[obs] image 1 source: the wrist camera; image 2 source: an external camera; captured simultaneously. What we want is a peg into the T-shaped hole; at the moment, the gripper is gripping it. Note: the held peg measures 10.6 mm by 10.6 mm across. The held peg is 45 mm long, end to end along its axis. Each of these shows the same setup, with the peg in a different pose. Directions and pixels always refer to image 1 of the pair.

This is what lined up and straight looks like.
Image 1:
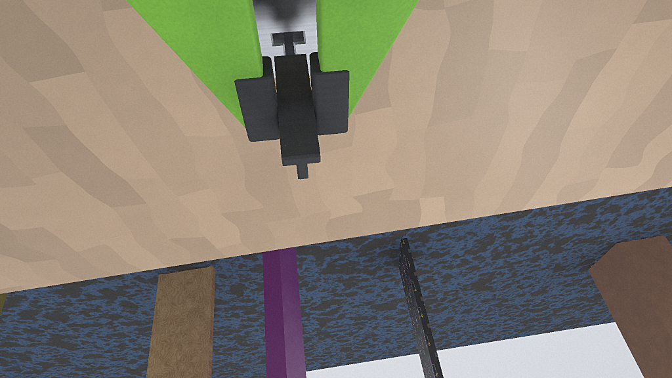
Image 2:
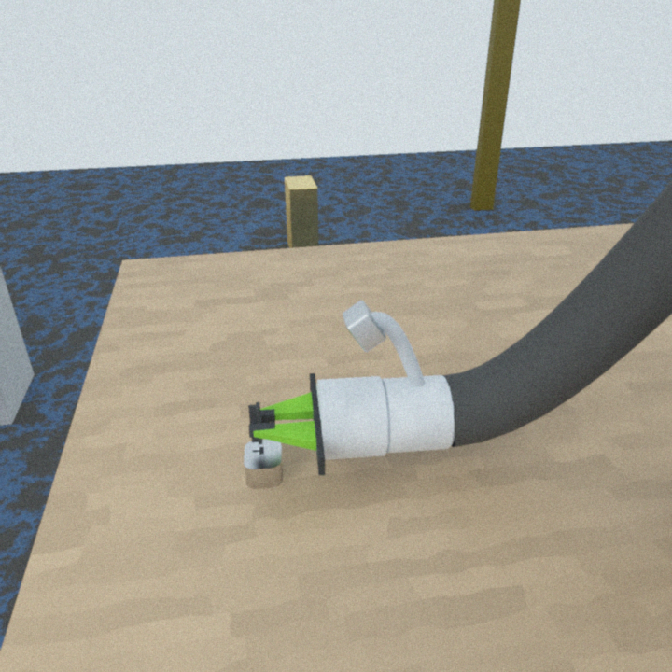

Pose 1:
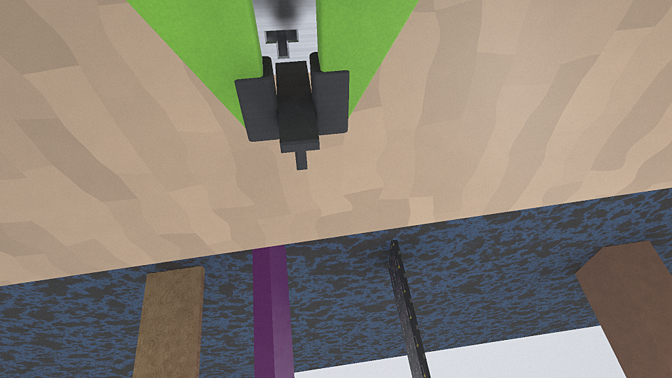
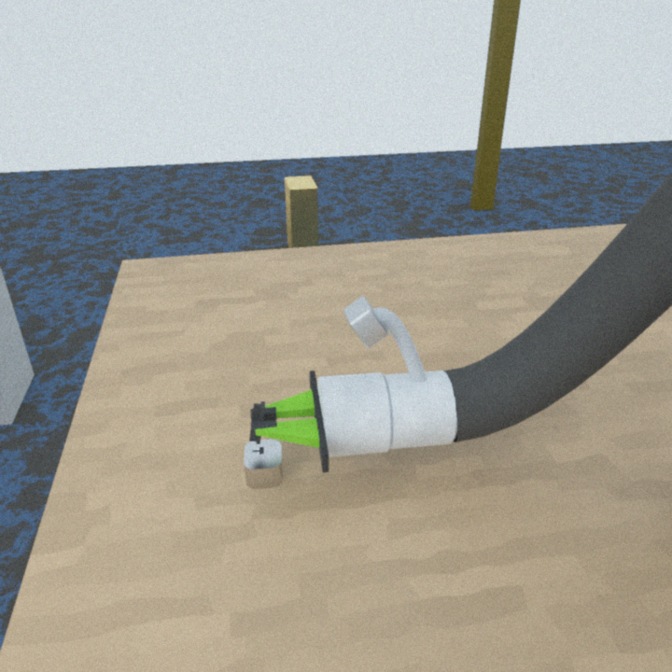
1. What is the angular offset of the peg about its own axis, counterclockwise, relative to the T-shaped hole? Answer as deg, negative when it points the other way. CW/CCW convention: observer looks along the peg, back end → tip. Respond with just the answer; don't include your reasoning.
+1

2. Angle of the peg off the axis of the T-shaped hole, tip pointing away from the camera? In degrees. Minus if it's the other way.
+10

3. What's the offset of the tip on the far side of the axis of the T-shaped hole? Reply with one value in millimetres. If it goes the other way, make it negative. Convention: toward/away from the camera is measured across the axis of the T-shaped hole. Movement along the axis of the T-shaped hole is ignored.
+2.4

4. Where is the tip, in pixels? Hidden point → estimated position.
[291, 74]

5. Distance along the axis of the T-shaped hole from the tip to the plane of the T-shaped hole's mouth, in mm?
14.0 mm

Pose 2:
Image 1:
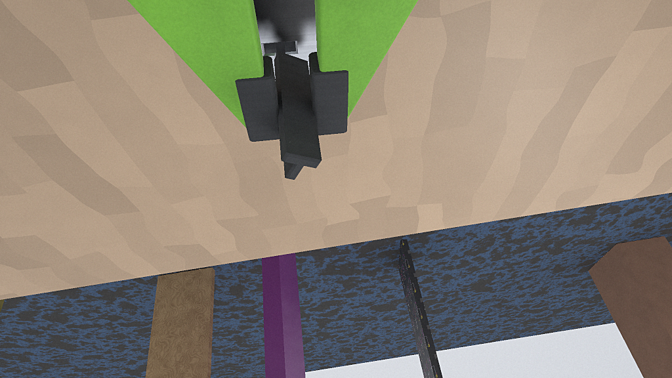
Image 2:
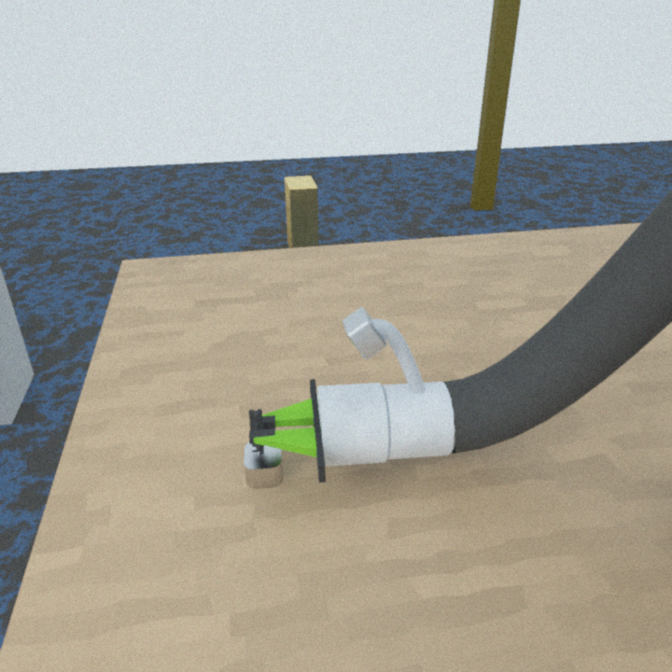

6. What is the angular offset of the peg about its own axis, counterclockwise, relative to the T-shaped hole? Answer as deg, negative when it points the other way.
-27

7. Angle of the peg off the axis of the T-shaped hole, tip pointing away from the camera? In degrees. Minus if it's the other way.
0

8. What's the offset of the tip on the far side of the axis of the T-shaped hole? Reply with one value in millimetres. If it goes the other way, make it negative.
0.0

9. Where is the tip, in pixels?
[287, 67]

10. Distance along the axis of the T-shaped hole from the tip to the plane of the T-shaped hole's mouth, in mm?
5.5 mm
